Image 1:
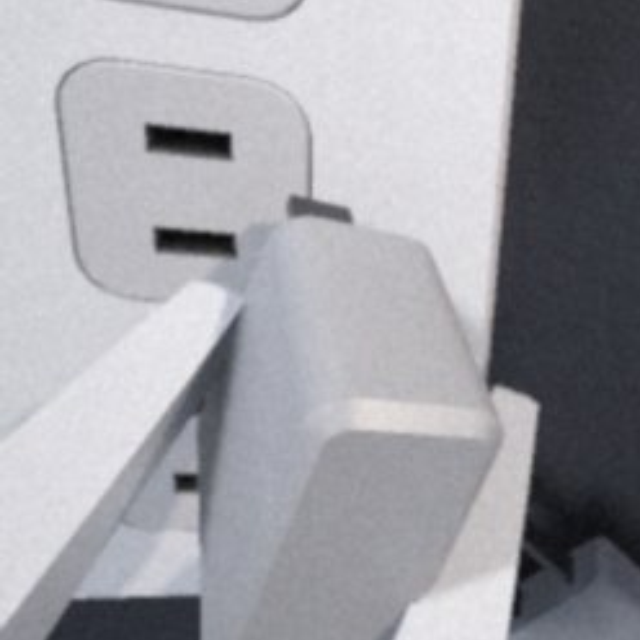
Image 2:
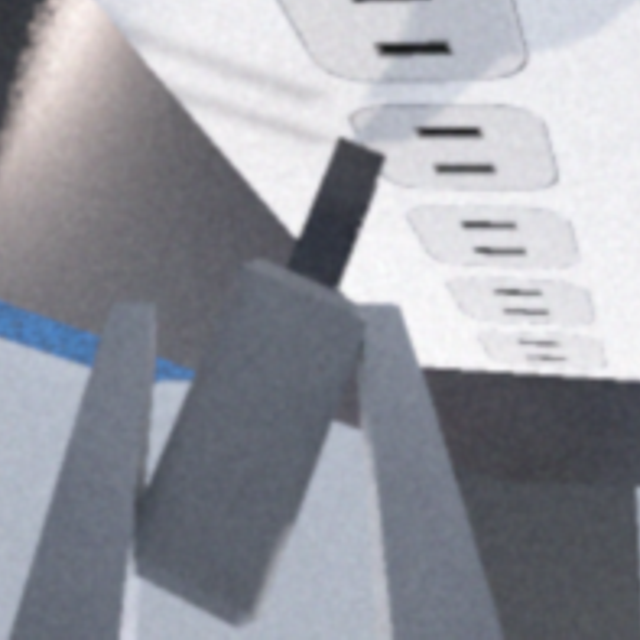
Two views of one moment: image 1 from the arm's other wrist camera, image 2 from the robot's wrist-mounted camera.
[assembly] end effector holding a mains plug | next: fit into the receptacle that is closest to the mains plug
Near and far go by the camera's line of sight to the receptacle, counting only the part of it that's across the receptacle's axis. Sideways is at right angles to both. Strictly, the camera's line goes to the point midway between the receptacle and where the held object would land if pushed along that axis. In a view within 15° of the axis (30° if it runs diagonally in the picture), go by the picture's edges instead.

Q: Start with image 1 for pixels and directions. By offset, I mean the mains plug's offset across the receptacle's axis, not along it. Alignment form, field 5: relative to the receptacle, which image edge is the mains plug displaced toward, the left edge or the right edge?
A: Right edge
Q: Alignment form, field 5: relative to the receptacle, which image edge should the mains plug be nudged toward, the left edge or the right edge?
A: Left edge
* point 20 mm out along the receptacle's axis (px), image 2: [453, 312]
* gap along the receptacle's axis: 3.1 mm
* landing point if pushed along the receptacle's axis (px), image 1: [306, 239]
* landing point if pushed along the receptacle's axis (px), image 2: [361, 137]
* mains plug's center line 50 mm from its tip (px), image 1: [360, 553]
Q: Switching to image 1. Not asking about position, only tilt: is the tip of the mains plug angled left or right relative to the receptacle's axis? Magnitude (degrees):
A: left, 16 deg
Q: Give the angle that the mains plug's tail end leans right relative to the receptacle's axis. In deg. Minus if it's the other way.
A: 16
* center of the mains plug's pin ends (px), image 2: [360, 160]
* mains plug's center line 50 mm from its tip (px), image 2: [194, 586]
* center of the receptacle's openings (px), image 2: [456, 150]
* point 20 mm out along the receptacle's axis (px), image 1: [119, 278]
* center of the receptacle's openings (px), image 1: [192, 194]
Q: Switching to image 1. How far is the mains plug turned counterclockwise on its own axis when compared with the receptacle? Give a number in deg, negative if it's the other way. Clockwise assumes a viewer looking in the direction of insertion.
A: -17
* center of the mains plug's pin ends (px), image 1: [299, 251]
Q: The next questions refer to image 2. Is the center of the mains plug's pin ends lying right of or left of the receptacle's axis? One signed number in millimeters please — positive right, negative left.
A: -12.2
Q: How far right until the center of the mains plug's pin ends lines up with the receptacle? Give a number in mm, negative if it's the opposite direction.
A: 12.2
